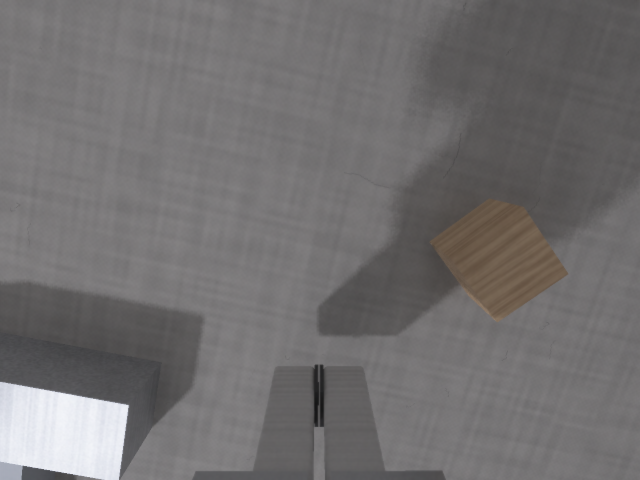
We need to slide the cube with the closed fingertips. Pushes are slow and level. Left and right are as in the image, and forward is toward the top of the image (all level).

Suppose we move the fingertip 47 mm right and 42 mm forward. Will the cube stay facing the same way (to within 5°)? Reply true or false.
false
